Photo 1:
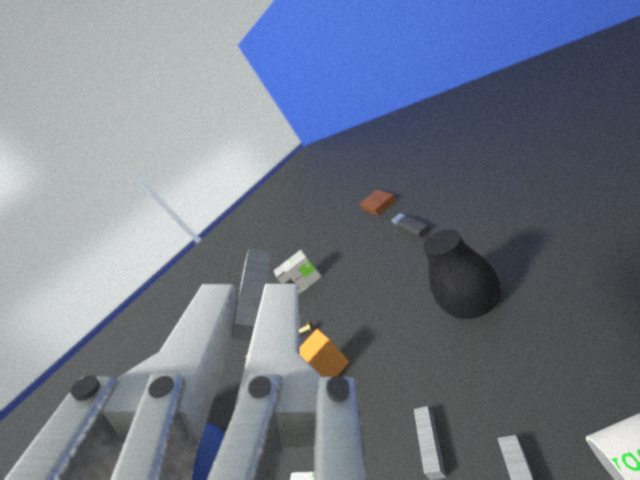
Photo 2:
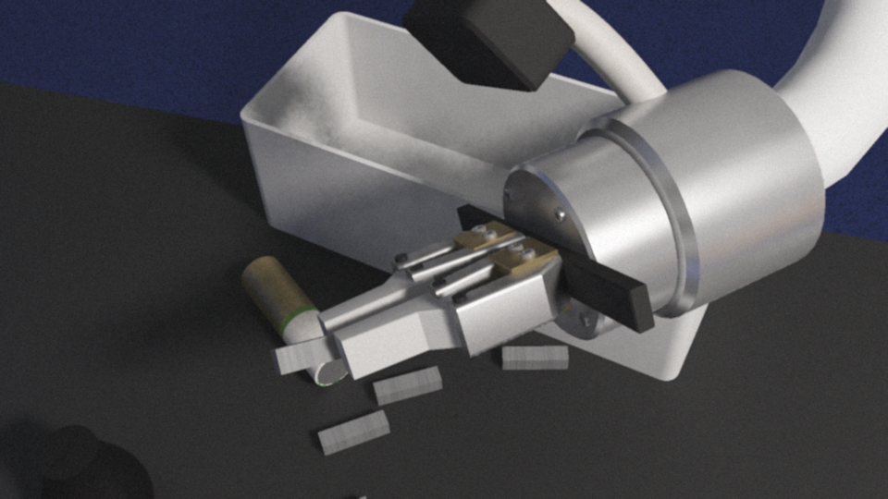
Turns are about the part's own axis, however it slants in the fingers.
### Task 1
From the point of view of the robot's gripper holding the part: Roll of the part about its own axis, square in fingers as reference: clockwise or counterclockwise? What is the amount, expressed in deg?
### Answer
19° clockwise

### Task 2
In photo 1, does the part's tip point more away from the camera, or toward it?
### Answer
away

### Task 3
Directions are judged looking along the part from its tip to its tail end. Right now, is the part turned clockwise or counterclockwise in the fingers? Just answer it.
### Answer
counterclockwise
